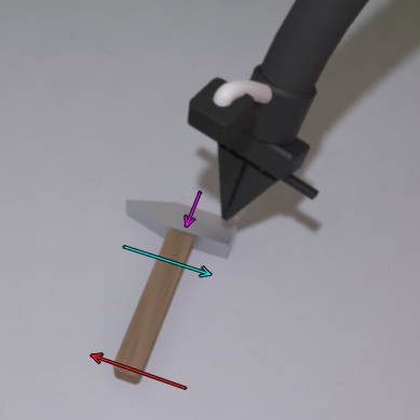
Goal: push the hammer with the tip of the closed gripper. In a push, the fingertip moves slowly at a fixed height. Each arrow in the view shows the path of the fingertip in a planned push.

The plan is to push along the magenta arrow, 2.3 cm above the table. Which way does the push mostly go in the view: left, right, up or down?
down

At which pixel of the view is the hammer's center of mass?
(186, 233)

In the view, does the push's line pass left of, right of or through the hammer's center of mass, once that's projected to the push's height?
Through it

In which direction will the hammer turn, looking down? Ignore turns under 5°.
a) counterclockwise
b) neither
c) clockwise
b
